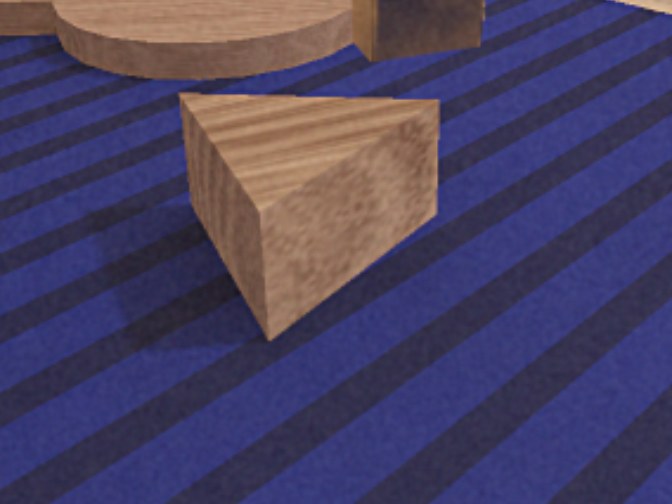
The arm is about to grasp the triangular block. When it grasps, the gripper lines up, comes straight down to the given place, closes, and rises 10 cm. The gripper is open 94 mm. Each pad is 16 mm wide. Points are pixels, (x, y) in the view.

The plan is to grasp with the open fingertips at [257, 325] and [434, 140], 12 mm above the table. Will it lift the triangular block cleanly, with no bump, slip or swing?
Yes
